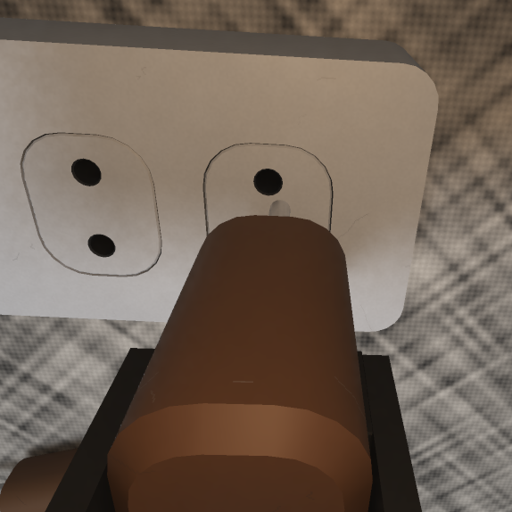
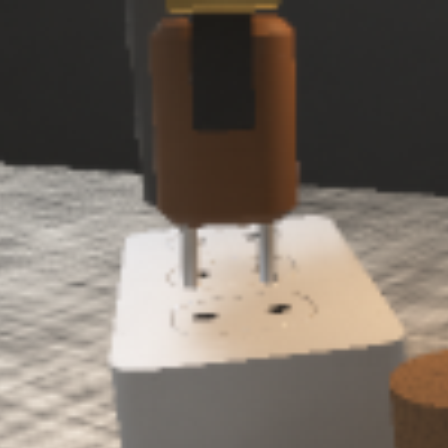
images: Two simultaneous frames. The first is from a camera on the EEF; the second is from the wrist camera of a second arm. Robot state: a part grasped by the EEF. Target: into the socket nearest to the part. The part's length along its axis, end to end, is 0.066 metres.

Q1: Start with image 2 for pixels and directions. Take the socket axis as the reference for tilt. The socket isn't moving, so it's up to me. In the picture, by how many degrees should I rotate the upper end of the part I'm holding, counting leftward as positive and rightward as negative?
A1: 3.1°

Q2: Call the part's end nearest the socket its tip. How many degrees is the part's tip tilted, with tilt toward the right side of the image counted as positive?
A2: -3.1°

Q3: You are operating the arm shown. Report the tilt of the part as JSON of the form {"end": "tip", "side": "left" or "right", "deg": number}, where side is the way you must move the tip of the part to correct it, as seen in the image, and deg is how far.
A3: {"end": "tip", "side": "right", "deg": 3.1}

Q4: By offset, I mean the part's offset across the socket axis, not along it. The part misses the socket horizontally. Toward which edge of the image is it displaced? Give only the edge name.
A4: left

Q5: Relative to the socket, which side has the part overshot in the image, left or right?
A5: Left

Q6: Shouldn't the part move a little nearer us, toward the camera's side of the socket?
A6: No

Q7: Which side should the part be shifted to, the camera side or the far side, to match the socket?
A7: The far side, 3.5 mm.
